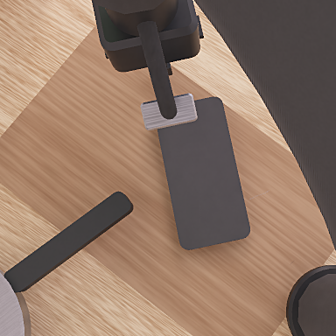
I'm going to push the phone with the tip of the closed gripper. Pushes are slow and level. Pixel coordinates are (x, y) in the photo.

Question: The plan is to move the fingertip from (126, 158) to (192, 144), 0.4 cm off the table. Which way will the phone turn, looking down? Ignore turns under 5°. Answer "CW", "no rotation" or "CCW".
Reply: CW
